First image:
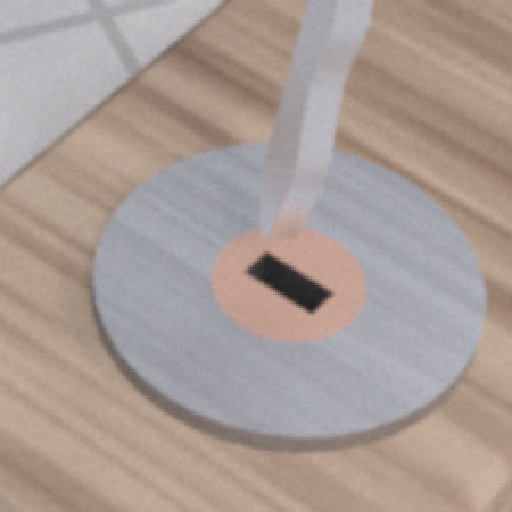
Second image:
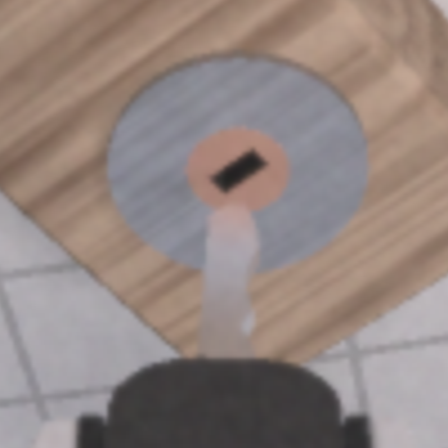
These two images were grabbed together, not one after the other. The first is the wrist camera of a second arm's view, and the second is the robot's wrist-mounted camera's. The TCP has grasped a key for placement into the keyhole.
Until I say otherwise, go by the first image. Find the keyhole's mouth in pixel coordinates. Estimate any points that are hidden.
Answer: (288, 283)
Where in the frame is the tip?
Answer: (278, 230)
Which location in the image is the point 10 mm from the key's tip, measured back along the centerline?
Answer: (306, 130)
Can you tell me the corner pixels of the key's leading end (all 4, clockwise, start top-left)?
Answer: (259, 222), (291, 220), (297, 237), (265, 239)
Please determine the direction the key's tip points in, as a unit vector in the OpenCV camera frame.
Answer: [-0.08, 0.57, 0.81]
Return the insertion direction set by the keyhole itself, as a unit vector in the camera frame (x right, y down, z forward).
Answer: [0.00, 0.54, 0.84]
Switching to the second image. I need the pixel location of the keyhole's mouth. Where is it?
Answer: (238, 171)
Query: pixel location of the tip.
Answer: (236, 212)
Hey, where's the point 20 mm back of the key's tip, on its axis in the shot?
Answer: (231, 310)
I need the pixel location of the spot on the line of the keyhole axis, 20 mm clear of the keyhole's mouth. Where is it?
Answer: (239, 275)
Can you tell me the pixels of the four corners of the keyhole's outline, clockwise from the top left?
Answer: (208, 178), (252, 148), (268, 164), (224, 194)
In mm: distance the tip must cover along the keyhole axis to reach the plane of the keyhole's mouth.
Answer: 6.1 mm
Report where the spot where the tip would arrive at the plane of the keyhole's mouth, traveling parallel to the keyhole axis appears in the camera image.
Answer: (236, 182)
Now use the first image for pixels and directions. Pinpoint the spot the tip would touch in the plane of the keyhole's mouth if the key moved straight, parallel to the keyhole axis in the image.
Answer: (267, 283)
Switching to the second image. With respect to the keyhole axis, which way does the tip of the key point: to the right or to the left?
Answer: Right
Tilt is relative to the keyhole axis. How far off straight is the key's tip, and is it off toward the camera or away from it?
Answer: 5°, away from the camera
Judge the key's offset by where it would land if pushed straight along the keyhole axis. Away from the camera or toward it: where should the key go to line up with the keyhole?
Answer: Toward it
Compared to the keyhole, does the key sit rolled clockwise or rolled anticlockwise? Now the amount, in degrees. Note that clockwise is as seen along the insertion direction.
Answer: Clockwise, 40°
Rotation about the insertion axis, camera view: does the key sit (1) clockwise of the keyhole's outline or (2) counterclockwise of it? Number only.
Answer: 1
